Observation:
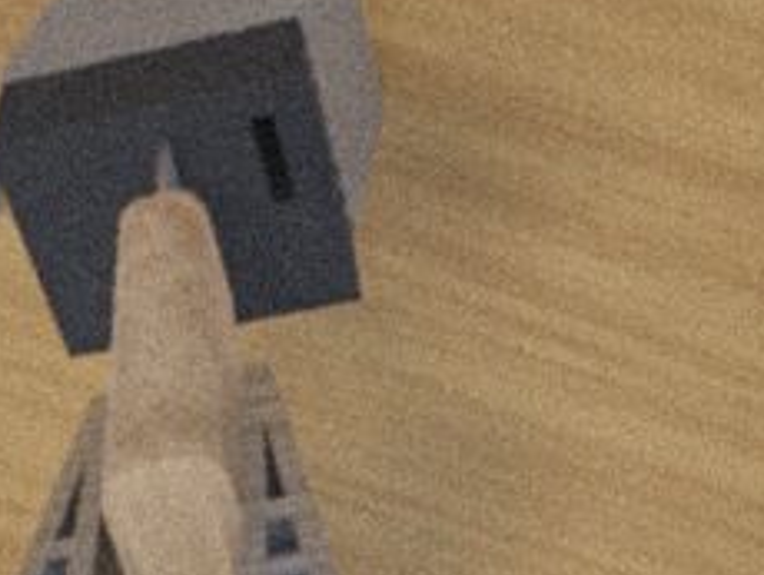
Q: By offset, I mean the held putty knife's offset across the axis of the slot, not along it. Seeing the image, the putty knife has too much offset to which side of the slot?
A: The left

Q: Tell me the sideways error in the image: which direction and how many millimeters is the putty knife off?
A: Left, 17 mm

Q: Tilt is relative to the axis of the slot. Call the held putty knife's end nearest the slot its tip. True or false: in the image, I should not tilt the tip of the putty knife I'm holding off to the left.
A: True

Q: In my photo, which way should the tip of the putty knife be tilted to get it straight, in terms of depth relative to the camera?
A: Toward the camera

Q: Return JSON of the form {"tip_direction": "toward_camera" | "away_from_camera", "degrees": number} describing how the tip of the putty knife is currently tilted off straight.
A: {"tip_direction": "away_from_camera", "degrees": 9}

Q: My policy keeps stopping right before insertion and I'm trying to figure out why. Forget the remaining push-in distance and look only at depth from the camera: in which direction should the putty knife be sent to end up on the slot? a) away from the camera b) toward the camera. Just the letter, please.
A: b

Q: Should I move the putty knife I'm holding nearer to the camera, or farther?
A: I should move it nearer.
